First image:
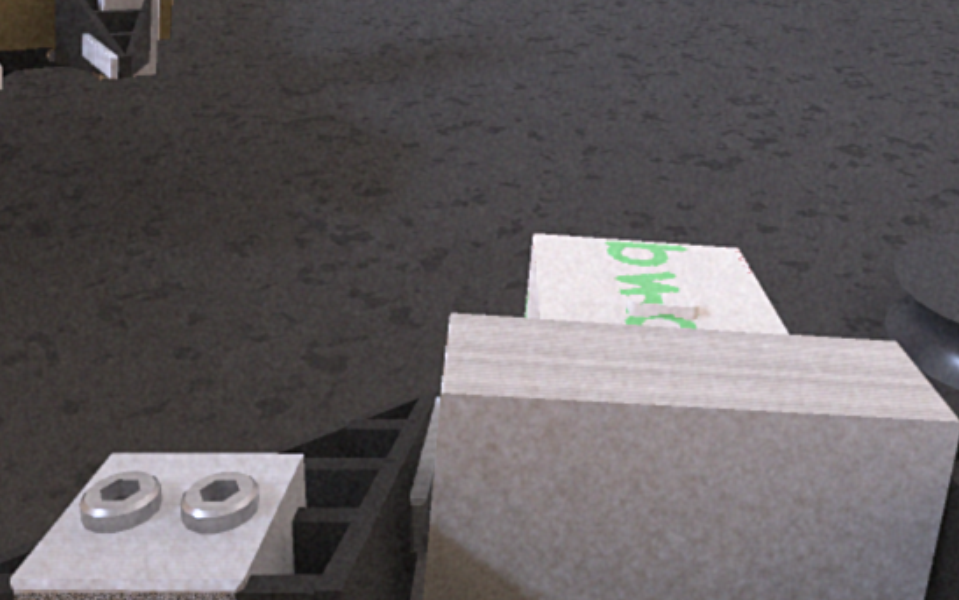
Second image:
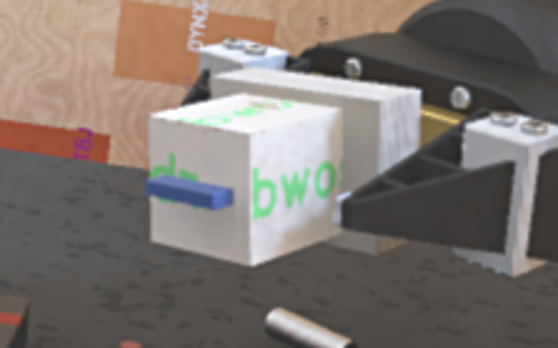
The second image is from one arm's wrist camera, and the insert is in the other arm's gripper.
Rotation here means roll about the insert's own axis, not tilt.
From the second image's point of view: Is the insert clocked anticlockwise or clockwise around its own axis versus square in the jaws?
anticlockwise
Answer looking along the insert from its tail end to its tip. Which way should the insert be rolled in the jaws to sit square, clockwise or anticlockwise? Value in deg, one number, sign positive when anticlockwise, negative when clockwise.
5.5
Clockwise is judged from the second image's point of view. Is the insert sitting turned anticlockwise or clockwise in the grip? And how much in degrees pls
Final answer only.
5.5° anticlockwise
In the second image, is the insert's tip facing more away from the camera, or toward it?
toward
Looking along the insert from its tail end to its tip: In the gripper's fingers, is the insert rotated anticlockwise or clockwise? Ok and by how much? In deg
5.5° clockwise
